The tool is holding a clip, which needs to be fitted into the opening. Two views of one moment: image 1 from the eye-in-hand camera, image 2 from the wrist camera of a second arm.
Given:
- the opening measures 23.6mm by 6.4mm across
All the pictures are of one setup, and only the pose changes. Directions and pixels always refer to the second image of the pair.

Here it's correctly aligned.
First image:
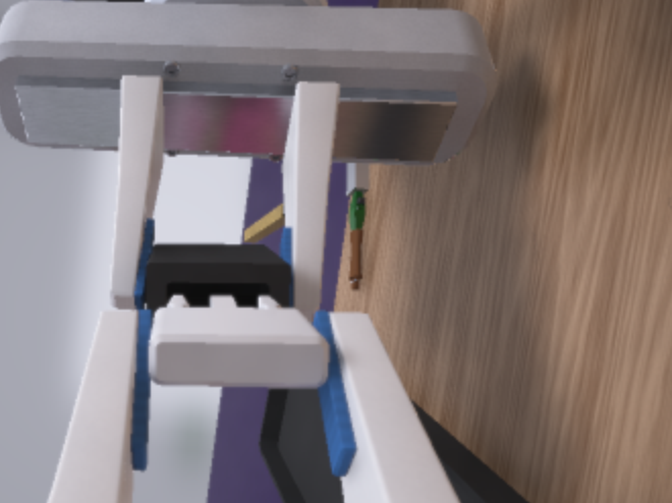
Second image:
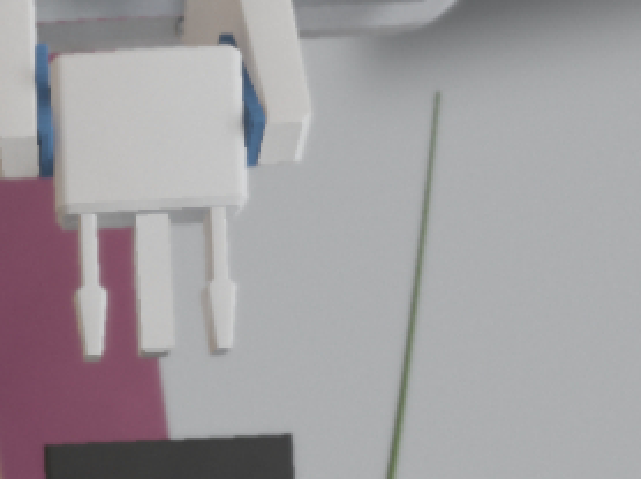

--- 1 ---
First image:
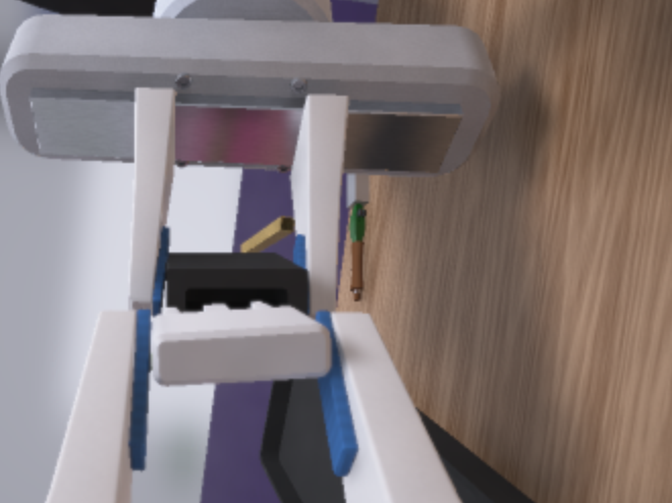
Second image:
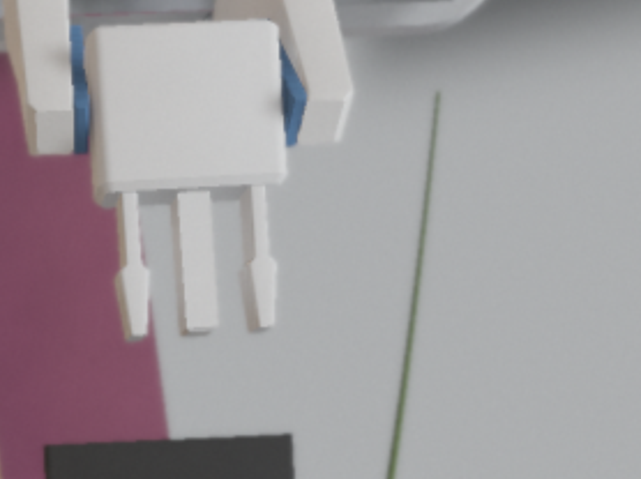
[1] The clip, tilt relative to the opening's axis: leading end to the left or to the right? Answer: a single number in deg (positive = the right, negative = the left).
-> 1

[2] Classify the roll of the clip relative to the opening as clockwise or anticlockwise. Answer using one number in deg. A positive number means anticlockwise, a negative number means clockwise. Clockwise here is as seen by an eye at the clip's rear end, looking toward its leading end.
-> 4

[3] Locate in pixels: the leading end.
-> (198, 334)

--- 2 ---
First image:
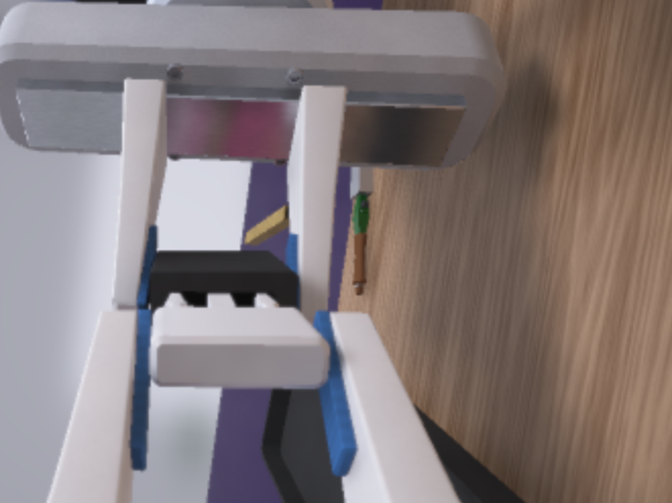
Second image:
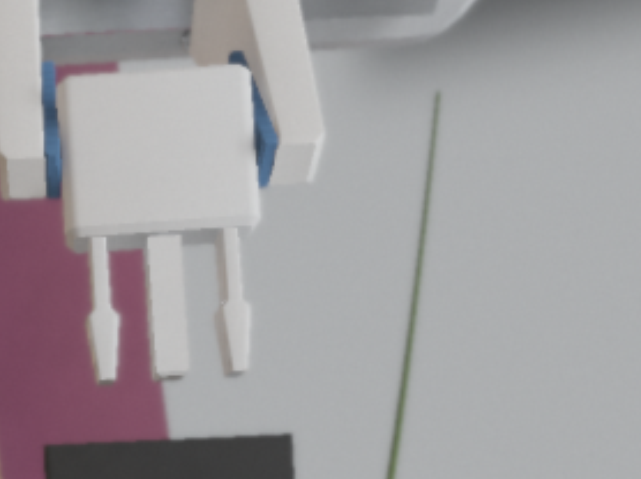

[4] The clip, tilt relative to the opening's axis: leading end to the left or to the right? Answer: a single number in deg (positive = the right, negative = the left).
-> 1

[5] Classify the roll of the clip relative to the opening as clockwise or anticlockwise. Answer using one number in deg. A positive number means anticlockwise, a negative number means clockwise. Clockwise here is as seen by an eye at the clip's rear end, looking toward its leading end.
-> 0

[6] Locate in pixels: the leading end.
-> (170, 378)

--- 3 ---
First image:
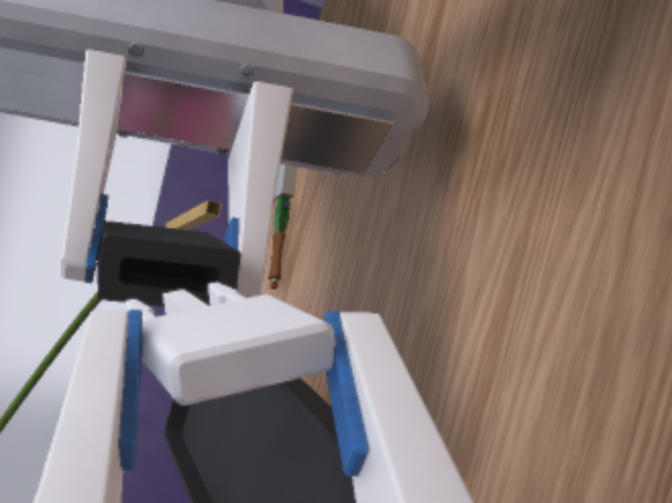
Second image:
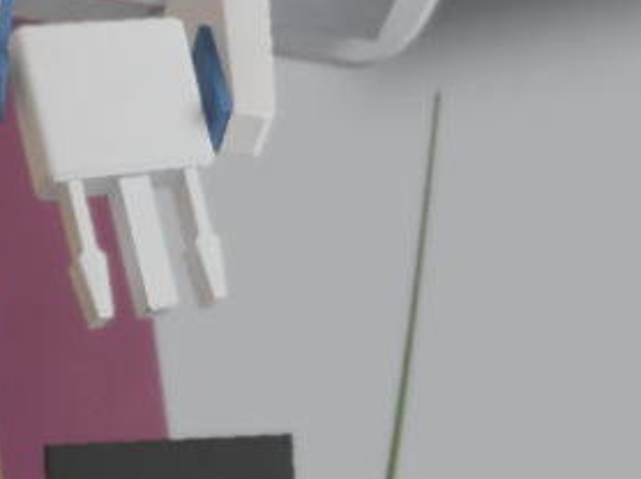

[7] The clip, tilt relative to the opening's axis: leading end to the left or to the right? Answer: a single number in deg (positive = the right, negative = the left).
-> 10

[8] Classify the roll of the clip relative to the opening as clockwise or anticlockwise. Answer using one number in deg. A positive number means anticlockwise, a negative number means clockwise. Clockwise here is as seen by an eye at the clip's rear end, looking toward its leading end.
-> 15

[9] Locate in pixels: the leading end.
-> (157, 312)

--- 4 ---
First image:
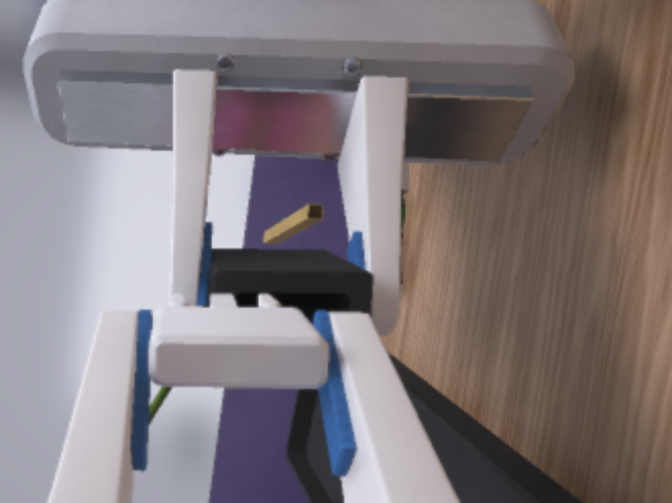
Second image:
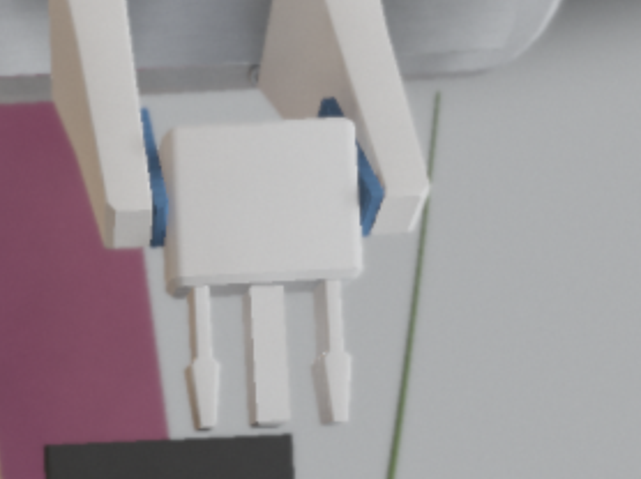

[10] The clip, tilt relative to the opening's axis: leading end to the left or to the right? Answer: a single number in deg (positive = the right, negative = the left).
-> 0

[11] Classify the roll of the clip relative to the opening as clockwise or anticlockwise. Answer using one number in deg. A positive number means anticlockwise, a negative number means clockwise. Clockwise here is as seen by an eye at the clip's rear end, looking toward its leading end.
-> 0

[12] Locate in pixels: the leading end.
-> (269, 426)

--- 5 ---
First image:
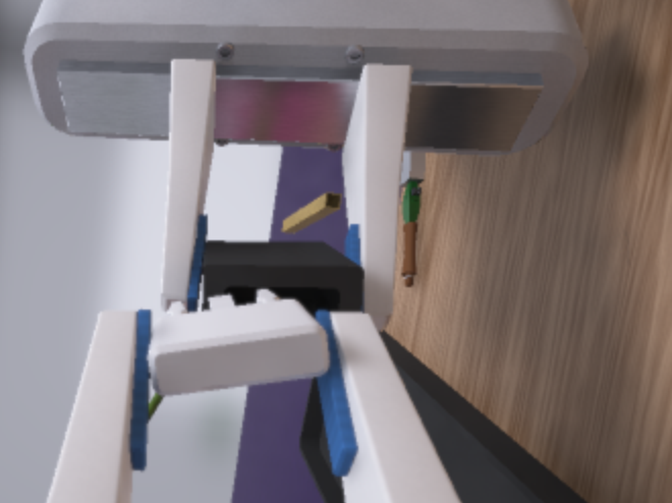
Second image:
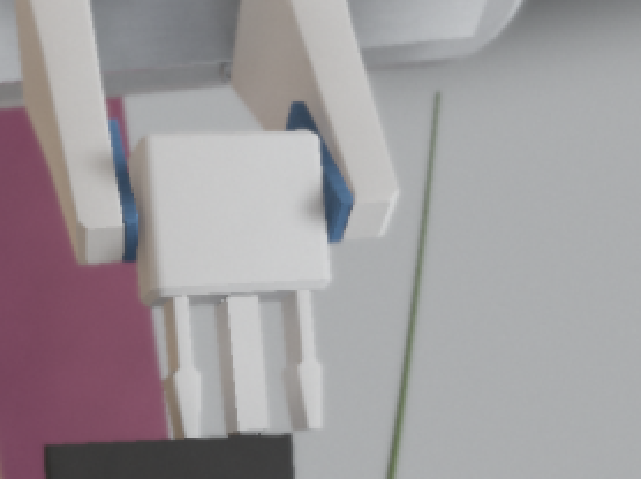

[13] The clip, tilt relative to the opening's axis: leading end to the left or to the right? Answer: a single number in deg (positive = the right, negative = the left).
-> 2

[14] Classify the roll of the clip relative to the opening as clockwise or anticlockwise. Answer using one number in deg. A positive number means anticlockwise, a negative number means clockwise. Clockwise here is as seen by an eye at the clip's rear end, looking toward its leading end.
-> 9

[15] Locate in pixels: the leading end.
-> (247, 434)
